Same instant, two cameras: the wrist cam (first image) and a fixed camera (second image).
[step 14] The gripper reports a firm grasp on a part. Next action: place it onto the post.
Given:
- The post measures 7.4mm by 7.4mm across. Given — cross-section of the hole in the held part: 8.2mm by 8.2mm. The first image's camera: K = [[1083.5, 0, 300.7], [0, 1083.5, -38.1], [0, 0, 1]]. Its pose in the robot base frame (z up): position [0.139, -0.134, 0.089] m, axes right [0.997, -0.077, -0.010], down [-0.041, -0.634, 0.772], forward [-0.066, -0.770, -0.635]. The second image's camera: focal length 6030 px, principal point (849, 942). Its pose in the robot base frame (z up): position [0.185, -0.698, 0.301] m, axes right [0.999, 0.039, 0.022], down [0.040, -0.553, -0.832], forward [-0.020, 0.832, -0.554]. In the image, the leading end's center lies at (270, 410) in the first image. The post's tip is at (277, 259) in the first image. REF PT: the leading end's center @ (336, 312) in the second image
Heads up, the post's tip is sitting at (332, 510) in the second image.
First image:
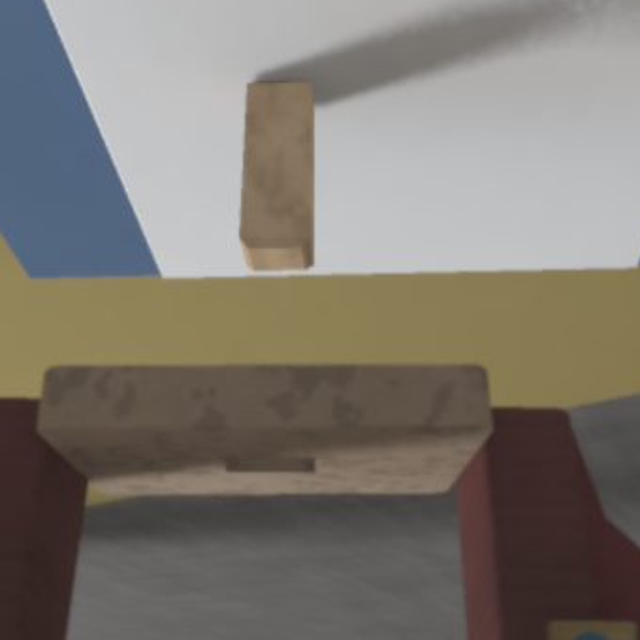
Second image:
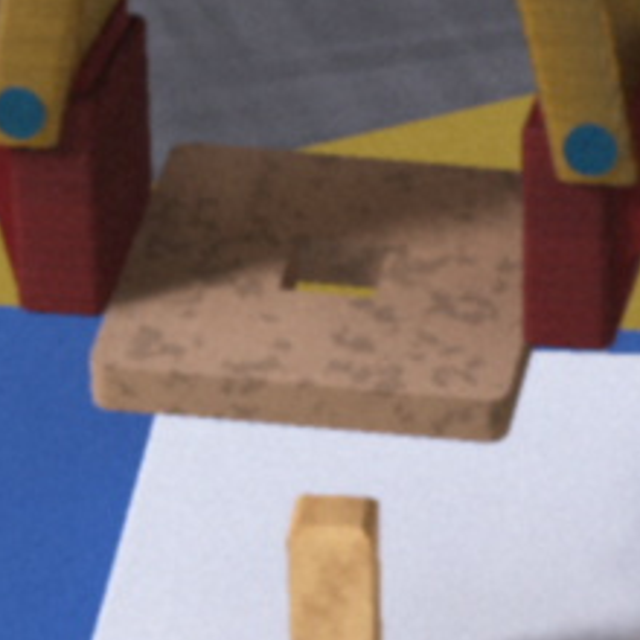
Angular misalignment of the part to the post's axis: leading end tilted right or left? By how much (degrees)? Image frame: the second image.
Right, 0.4 degrees
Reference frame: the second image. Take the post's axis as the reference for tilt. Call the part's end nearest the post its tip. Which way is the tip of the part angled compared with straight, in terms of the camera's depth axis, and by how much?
Away from the camera, 5.9°
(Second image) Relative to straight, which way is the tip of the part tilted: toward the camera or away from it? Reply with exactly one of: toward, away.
away
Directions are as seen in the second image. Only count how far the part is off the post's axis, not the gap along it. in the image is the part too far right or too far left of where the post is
too far right
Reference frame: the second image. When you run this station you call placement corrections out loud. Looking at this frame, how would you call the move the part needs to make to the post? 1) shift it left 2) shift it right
1
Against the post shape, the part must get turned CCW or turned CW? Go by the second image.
CCW
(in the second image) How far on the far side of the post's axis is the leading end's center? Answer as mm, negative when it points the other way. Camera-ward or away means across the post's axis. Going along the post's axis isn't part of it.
4.7
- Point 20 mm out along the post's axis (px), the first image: (272, 460)
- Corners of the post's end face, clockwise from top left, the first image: (248, 249), (301, 247), (305, 270), (254, 271)
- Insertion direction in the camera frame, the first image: [0.01, -0.77, 0.64]
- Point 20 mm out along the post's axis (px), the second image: (326, 305)
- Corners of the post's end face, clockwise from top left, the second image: (303, 493), (367, 495), (360, 527), (296, 525)
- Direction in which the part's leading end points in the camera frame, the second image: [-0.02, 0.77, 0.64]
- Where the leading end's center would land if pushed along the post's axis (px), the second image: (340, 483)
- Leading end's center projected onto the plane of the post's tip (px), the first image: (275, 240)
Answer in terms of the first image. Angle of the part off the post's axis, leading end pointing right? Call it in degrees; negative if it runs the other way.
-1.0
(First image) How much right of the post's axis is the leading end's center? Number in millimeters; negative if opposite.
-0.3
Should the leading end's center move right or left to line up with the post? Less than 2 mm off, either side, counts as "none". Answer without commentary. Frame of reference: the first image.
none
